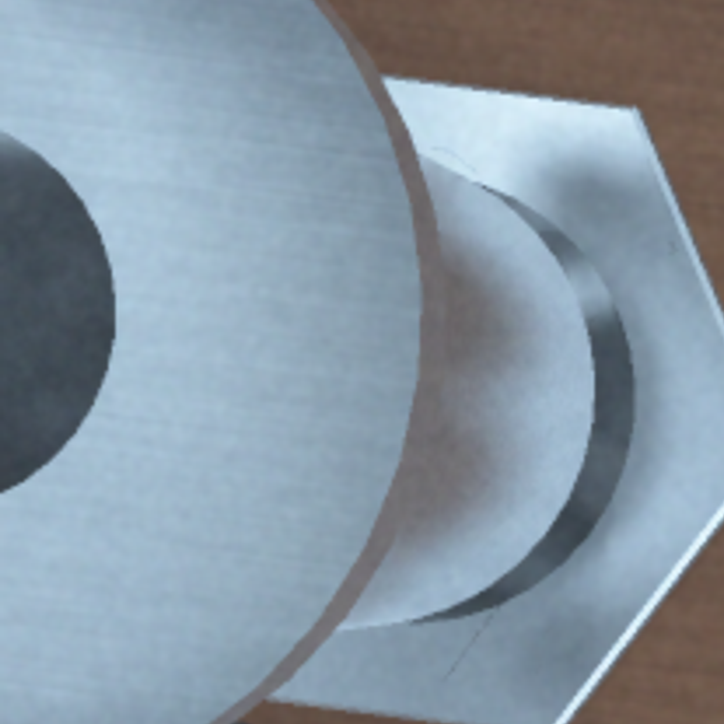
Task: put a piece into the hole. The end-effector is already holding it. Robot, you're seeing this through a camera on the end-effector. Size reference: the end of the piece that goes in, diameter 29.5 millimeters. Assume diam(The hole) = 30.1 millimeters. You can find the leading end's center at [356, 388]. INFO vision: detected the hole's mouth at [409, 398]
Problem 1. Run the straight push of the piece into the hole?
Yes. It's lined up and straight, so push it straight in.
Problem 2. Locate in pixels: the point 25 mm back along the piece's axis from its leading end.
[33, 332]
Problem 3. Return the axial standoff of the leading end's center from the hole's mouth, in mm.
6.4 mm
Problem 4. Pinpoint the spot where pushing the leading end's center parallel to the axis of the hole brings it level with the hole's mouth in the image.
[411, 398]
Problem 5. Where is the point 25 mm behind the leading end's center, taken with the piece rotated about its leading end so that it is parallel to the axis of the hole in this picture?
[33, 332]
